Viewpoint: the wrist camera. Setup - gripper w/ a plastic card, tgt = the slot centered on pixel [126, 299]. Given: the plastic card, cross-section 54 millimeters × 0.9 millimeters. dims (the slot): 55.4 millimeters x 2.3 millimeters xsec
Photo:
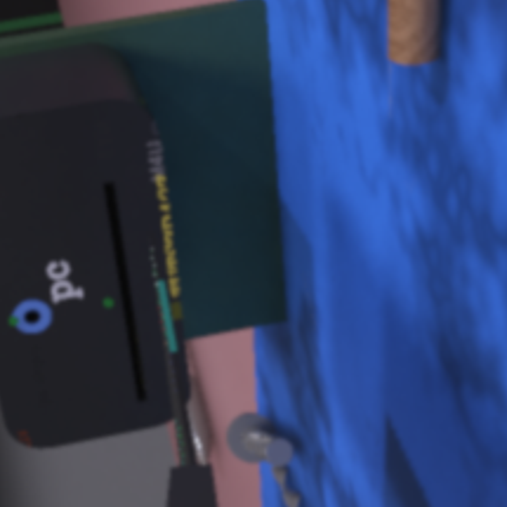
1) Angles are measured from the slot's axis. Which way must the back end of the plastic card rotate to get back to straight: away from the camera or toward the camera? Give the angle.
Toward the camera, 4°

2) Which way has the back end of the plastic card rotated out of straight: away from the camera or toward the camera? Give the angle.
Away from the camera, 4°

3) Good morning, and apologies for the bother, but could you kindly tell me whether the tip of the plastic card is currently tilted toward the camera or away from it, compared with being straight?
Toward

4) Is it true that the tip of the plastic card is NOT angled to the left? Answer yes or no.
yes

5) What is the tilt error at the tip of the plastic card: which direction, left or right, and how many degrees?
Right, 5°

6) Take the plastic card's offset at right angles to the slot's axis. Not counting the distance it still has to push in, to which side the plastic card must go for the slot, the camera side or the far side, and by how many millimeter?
To the far side, 11.8 mm.

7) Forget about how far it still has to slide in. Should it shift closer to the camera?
No

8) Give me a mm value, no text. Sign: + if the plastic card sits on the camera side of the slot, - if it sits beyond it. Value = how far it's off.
11.8

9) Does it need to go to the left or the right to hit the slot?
left

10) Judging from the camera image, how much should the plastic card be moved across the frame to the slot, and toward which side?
4.4 mm toward the left
